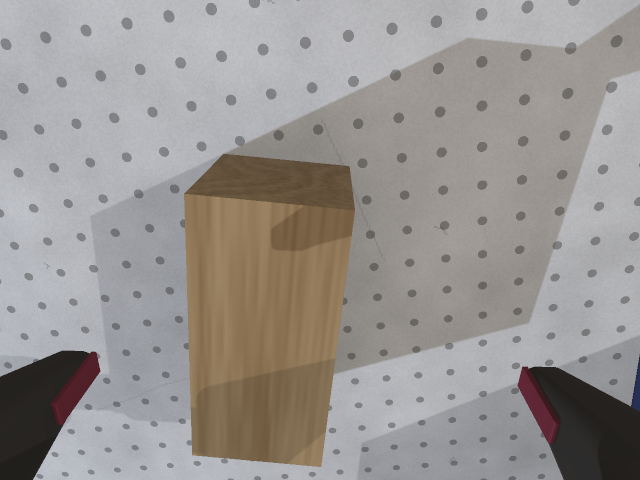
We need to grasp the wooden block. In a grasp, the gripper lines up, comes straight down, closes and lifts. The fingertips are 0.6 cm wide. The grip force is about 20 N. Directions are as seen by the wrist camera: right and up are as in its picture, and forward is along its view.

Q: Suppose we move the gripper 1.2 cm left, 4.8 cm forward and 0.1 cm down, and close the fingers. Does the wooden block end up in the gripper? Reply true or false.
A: true

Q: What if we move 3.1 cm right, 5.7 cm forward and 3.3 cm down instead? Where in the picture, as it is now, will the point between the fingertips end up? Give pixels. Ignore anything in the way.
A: (396, 416)
